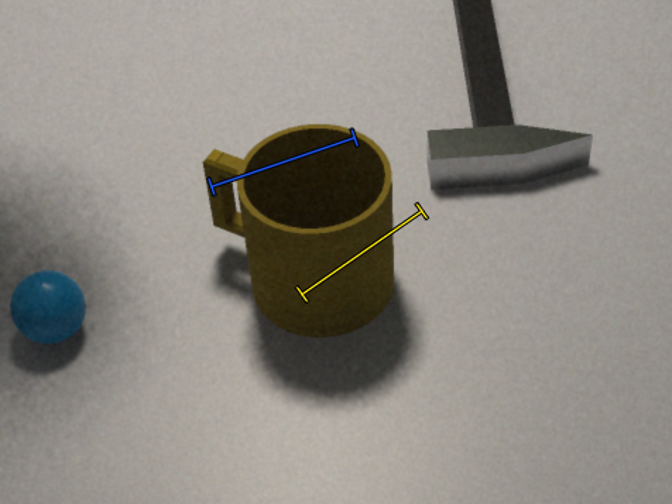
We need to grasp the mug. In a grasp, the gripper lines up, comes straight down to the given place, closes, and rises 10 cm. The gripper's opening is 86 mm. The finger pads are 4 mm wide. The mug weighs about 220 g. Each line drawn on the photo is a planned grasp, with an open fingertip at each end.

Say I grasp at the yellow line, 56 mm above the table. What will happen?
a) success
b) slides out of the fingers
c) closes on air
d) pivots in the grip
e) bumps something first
b
